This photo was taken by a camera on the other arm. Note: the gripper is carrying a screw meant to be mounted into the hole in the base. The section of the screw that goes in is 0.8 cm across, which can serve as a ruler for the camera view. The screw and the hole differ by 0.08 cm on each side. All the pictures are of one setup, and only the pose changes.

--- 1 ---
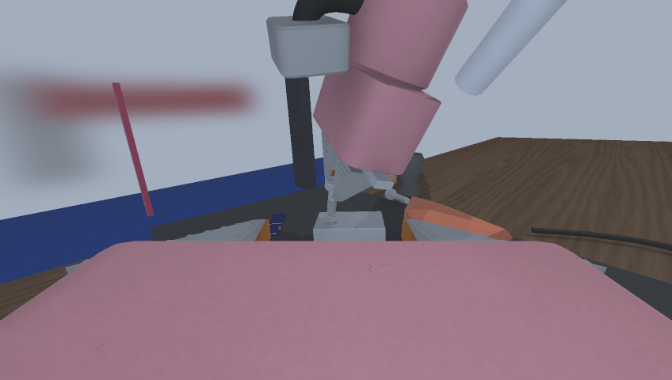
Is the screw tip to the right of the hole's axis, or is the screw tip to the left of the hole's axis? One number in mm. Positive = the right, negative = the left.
0.4
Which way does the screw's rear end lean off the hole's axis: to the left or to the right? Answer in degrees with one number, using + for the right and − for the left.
7
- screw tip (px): (331, 214)
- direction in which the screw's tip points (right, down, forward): [-0.08, 0.80, 0.59]

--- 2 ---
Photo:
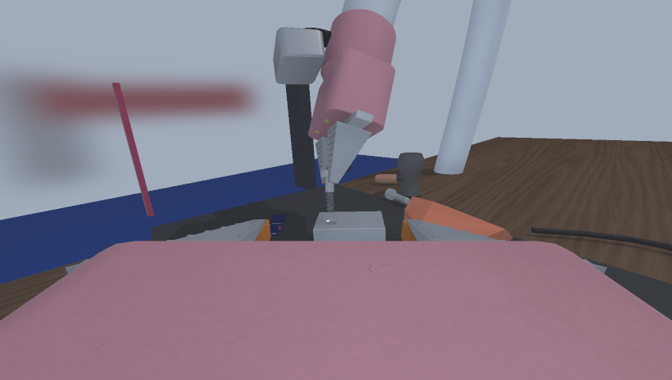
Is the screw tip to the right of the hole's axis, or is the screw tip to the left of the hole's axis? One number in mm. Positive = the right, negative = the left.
0.1
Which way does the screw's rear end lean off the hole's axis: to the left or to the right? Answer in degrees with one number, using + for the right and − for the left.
1
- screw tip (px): (330, 212)
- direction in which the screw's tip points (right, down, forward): [0.04, 1.00, -0.05]

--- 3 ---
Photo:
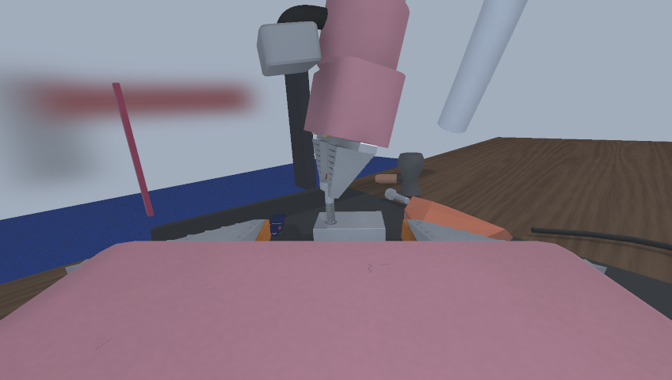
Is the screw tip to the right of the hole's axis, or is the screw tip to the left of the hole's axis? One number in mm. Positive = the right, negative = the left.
0.0
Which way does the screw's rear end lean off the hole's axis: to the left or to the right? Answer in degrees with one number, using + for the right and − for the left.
0
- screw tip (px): (330, 221)
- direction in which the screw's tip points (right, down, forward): [0.05, 0.96, 0.28]

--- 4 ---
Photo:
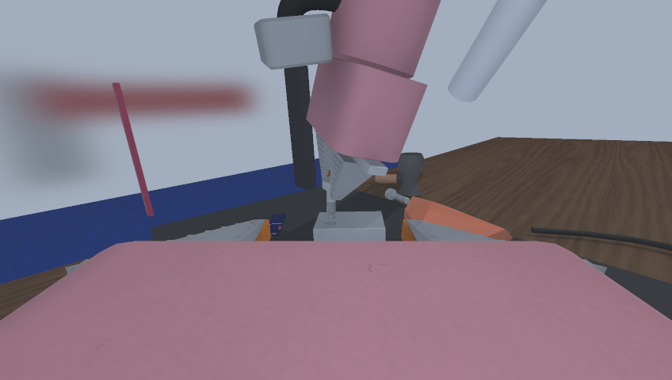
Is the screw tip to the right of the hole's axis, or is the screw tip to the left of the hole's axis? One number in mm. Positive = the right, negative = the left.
0.2
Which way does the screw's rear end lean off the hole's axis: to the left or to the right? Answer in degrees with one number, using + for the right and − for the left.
3
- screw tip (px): (331, 218)
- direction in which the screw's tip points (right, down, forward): [-0.02, 0.88, 0.47]

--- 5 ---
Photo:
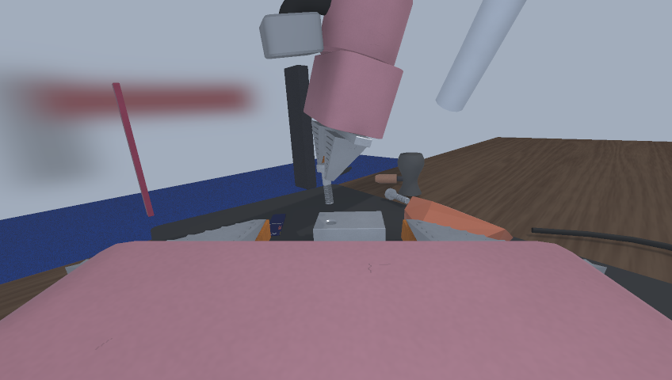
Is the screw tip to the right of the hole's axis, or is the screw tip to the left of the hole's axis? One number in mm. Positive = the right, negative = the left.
-0.1
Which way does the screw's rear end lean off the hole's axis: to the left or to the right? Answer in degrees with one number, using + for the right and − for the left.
-4
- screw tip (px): (329, 203)
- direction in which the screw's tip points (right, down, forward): [0.12, 0.97, 0.22]

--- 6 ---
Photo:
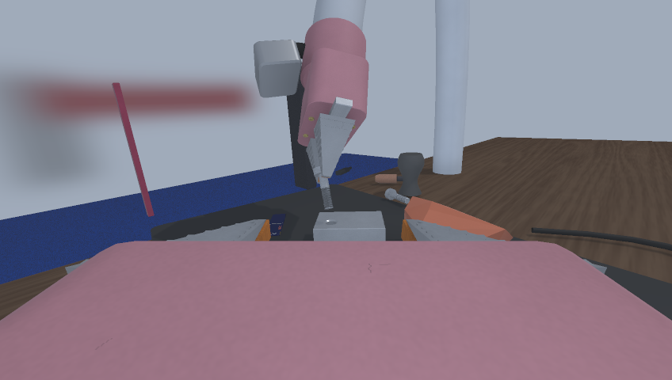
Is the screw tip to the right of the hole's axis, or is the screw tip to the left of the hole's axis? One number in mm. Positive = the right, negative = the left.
-1.0
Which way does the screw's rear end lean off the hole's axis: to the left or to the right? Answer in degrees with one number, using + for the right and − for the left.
-7
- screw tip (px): (329, 208)
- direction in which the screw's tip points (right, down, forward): [0.19, 0.96, -0.19]

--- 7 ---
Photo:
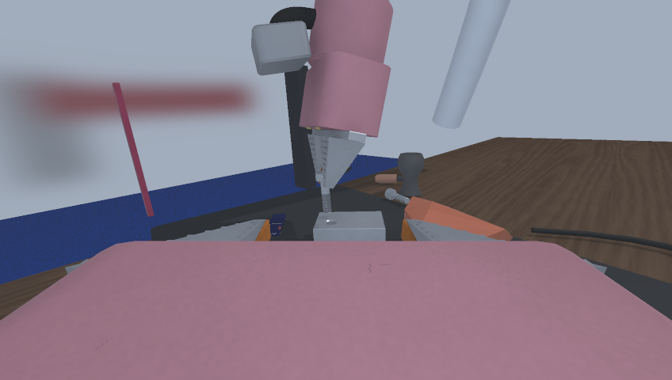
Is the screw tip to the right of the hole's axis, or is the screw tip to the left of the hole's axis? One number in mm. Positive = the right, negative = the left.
-2.5
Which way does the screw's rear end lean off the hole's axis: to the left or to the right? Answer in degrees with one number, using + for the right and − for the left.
-2
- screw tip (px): (327, 212)
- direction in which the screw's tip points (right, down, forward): [0.09, 0.96, 0.26]
